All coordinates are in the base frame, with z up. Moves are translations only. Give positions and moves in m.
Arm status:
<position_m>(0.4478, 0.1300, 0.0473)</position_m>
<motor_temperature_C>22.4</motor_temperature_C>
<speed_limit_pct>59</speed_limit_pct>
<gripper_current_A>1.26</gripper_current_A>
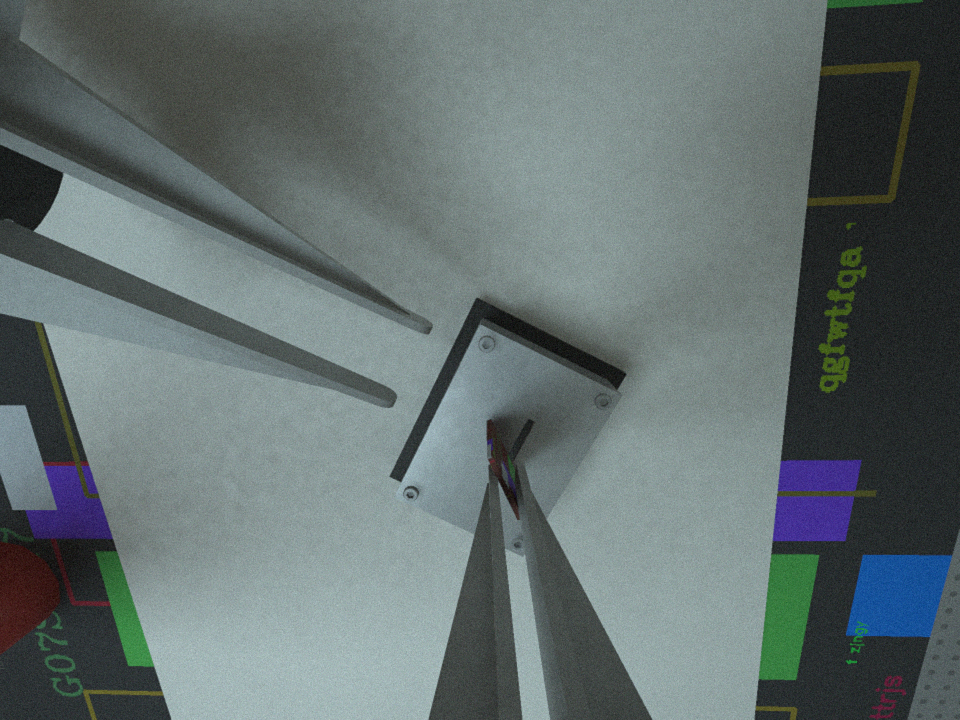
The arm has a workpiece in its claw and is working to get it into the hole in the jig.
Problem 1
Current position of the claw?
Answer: (0.4478, 0.1300, 0.0473)
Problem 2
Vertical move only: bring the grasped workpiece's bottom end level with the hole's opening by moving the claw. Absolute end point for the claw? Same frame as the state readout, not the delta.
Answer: (0.4478, 0.1300, 0.0471)
